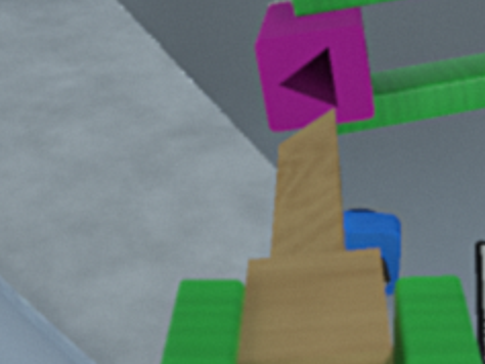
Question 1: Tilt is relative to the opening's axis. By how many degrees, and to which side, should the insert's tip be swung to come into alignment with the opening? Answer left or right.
2 degrees, right

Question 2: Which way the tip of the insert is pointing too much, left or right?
It points too much to the left.

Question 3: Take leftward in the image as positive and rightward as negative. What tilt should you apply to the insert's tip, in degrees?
-2°

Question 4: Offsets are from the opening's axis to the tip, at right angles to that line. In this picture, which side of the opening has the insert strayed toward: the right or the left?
It has strayed toward the right.

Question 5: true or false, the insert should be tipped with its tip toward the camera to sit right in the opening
false

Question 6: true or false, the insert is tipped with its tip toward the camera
true

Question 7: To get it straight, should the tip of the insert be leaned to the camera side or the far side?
Lean it 4° to the far side.

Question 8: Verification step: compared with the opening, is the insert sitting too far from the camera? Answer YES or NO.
YES

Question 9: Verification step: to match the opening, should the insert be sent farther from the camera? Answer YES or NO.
NO

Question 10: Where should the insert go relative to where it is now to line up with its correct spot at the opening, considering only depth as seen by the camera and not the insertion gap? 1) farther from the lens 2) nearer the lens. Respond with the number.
2

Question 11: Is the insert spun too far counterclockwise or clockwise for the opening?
Clockwise

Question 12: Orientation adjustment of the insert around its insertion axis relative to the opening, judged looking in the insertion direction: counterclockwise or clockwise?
counterclockwise

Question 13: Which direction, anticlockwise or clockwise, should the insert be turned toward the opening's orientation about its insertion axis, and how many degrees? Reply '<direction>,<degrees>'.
anticlockwise,3
